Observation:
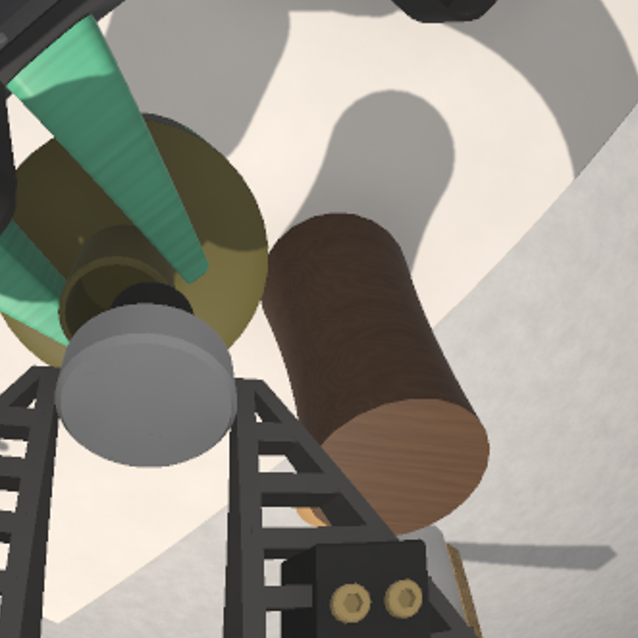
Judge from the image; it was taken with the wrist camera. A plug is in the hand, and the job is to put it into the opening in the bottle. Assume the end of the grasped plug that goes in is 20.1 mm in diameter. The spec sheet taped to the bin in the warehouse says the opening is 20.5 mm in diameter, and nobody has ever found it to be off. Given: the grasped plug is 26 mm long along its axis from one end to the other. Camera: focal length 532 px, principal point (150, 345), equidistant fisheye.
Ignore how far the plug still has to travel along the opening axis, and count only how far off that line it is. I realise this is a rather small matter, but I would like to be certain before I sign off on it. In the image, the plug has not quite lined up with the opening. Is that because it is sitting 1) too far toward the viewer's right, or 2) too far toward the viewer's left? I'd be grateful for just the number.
1
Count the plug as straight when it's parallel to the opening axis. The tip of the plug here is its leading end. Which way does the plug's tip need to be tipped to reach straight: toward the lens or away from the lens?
Away from the lens, by 10.1°.
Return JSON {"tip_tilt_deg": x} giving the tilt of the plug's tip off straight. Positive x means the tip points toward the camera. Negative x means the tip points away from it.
{"tip_tilt_deg": 10.1}
